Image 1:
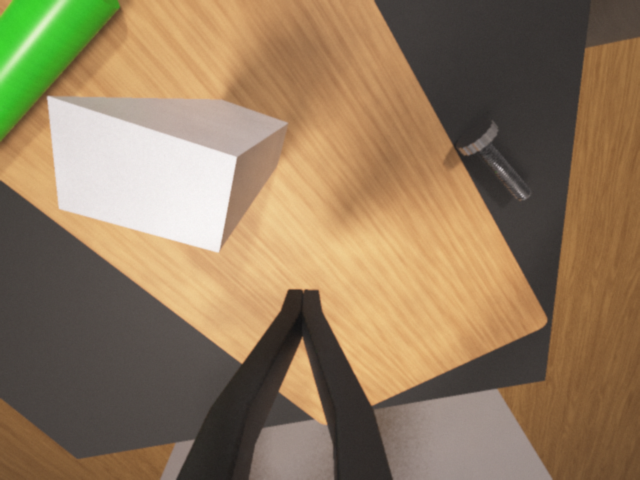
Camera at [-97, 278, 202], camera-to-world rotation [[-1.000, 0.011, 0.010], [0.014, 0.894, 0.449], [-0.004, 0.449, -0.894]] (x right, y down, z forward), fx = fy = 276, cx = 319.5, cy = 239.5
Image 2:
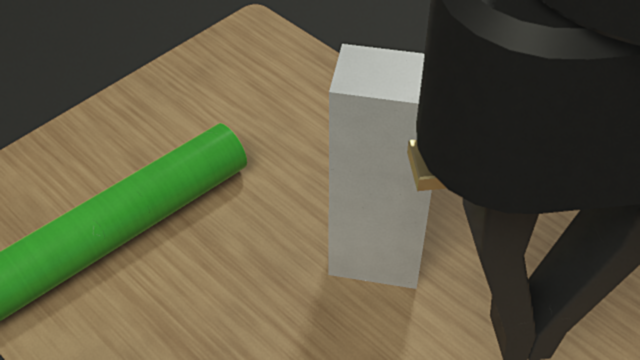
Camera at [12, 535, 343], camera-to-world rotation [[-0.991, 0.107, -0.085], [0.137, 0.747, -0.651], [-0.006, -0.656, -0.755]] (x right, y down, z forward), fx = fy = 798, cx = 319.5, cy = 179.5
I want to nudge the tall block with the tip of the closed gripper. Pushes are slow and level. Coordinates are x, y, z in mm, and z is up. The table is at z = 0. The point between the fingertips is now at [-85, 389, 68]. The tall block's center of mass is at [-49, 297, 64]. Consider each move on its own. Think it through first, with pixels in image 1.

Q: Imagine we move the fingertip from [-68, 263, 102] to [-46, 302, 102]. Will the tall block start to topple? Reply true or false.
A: Center of mass: [220, 148]
Path: [222, 46] to [180, 176]
The push is 102 mm up, and the edge of the base is 15 mm past the center of mass.
Tipping takes table friction over about 0.1, and most tables have more.
Answer: true

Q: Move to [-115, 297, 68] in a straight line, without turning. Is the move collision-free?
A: Path of the gripper's tip: [303, 303] to [360, 146]
Height above the table: 68 mm to 68 mm
Nothing is in the way.
Answer: Yes.
